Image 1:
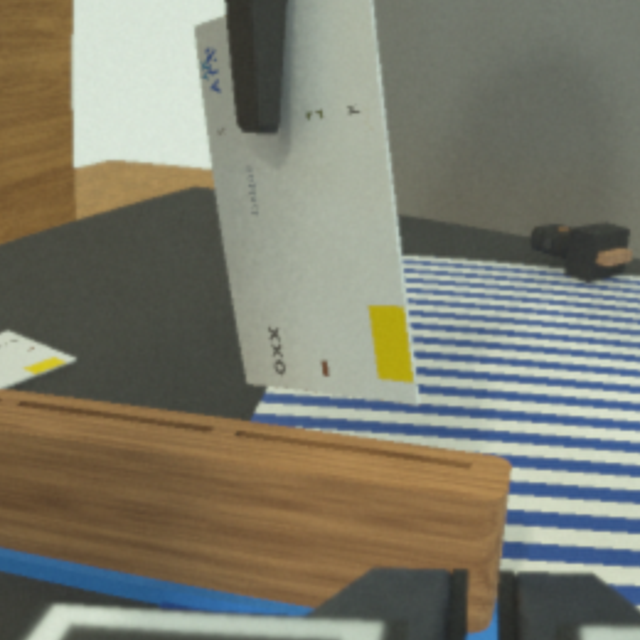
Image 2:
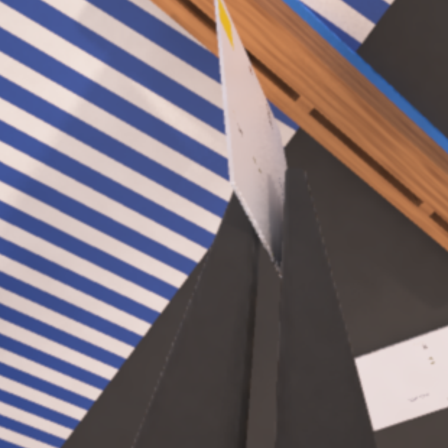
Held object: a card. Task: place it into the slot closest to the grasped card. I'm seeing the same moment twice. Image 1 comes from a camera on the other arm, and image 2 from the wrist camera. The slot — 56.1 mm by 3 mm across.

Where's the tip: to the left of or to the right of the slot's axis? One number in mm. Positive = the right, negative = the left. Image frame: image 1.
-5.7
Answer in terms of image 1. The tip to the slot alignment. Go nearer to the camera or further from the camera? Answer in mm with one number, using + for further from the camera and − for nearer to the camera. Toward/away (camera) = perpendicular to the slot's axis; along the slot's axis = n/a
0.5
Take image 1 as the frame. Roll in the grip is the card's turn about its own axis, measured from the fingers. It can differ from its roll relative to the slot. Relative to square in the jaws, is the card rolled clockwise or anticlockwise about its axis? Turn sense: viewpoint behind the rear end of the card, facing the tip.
anticlockwise
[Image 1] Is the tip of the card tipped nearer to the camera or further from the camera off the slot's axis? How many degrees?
nearer, 8°
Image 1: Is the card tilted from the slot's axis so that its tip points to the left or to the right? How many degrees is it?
right, 10°
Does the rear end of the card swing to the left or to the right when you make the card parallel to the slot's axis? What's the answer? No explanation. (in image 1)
right
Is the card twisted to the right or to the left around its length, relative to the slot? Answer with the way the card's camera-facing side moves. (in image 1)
left
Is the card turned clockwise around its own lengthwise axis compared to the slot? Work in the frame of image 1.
yes
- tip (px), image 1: (325, 393)
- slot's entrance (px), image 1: (350, 448)
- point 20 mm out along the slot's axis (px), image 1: (352, 367)
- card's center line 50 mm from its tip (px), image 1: (292, 167)
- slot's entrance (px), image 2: (233, 43)
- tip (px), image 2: (249, 64)
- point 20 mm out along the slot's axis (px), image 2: (230, 64)
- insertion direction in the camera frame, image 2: [-0.04, -0.52, 0.85]
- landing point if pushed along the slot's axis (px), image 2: (250, 50)
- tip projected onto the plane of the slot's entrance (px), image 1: (325, 449)
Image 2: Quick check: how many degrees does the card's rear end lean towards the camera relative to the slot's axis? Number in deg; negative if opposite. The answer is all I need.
-10
